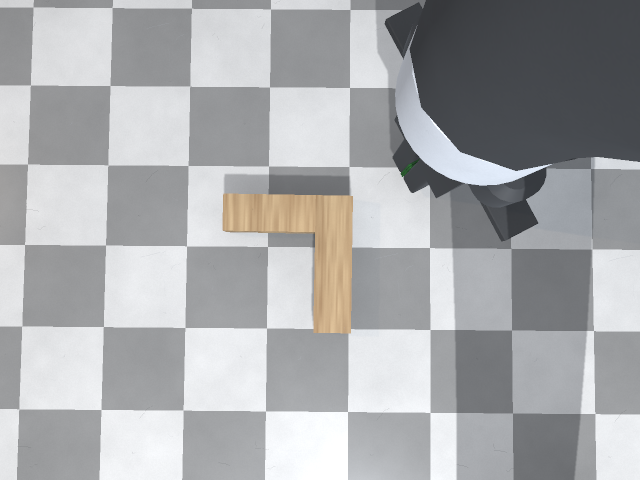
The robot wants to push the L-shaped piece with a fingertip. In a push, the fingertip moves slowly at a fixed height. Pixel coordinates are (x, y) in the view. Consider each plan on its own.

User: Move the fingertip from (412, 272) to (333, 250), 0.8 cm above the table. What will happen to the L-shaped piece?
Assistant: It slides along with almost no turn.

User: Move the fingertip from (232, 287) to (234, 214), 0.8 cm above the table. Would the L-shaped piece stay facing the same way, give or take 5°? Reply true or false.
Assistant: false

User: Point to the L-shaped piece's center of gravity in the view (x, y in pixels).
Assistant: (307, 243)

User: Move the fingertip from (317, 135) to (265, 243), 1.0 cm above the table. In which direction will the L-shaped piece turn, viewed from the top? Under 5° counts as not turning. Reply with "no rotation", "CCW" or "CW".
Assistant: CCW

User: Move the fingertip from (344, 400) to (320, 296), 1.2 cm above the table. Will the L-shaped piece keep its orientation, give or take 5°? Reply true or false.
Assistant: true

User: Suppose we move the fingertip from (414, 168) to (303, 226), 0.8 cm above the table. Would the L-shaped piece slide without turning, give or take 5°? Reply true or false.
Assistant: false
